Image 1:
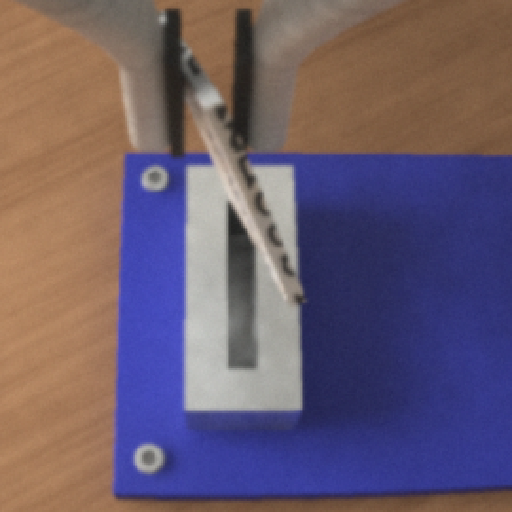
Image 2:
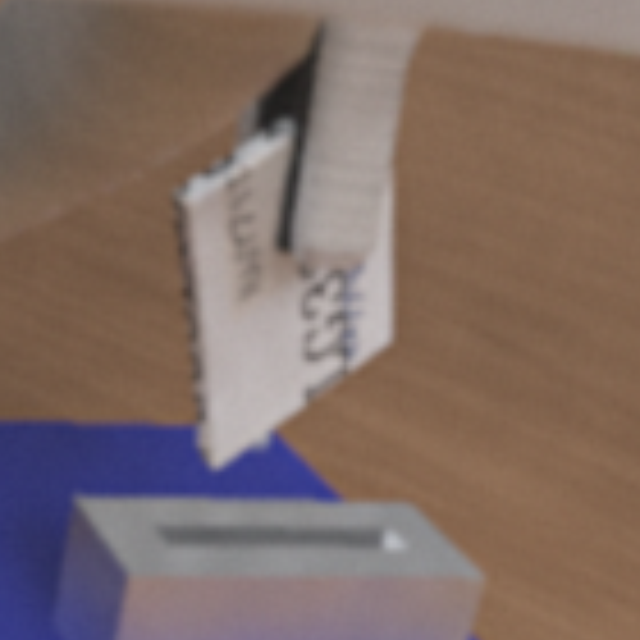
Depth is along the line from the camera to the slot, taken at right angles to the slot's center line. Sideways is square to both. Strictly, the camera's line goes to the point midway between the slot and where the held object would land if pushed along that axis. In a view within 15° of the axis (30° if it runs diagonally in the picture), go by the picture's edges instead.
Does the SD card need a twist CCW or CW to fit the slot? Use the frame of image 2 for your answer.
It needs a 22.0° twist CW.

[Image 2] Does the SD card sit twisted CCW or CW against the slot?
It sits twisted 22.0° CCW.

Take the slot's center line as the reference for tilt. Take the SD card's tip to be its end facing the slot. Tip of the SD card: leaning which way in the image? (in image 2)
Right

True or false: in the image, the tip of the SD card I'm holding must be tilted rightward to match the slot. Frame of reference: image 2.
False

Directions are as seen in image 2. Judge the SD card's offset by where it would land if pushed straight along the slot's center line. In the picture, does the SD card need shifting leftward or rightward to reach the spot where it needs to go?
It needs shifting rightward.

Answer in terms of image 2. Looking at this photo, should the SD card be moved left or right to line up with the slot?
It should be moved right.

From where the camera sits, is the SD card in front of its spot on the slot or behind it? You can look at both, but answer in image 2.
behind

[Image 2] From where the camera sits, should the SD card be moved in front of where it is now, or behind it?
in front

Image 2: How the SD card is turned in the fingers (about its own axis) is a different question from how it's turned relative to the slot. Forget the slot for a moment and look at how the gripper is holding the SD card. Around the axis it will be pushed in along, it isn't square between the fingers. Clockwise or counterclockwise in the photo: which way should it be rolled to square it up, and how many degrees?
clockwise, 18.0 degrees

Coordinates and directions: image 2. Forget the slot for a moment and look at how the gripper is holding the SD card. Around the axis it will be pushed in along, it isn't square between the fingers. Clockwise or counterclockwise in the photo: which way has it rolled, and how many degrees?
counterclockwise, 18.0 degrees

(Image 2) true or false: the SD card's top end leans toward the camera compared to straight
true

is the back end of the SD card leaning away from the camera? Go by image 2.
no

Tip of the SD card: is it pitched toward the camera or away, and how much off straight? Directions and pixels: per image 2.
Away, 28.2°
